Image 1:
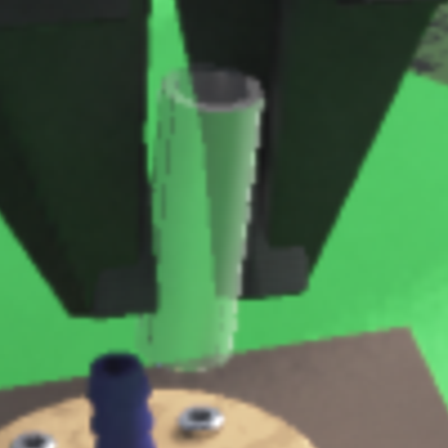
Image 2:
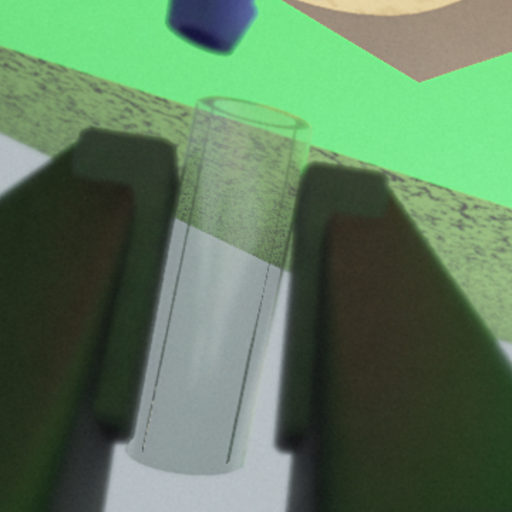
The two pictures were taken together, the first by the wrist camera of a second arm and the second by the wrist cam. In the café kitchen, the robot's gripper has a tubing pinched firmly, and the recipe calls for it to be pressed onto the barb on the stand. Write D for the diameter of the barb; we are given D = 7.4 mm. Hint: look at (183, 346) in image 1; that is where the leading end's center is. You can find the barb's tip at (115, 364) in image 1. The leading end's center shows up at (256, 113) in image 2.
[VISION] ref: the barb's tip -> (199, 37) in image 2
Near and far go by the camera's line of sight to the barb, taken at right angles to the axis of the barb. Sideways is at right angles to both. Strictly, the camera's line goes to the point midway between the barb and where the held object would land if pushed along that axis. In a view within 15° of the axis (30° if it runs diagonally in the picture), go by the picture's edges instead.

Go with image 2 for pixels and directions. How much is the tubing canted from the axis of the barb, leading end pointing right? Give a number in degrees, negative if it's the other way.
-8.7

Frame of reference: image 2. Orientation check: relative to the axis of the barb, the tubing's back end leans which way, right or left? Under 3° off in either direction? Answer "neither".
Right

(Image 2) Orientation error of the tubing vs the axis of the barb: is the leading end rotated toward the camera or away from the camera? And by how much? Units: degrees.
Toward, 4.5°

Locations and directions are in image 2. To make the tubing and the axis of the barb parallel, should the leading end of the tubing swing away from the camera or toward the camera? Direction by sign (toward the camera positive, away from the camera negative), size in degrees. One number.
-4.5

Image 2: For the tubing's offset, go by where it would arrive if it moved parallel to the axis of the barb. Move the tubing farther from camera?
No

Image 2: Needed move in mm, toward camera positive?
4.5 mm

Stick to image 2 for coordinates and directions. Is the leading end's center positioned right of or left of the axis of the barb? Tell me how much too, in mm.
Right, 6.6 mm

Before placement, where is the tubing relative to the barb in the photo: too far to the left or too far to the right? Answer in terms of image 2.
It's too far to the right.
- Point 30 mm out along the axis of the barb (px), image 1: (90, 123)
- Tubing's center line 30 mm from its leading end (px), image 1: (210, 104)
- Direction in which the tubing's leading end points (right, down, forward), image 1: [-0.09, 0.86, 0.50]
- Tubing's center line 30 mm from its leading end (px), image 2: (190, 433)
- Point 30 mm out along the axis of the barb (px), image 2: (64, 386)
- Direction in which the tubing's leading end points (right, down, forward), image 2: [0.20, -0.98, 0.00]
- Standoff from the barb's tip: 2.8 mm
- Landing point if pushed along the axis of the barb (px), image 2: (266, 85)
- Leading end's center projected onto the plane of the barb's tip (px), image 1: (185, 368)

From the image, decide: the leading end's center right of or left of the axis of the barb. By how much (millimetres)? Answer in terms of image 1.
Right, 7.7 mm

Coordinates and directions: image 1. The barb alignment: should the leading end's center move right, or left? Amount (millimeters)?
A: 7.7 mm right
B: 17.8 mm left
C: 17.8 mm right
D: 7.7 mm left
D
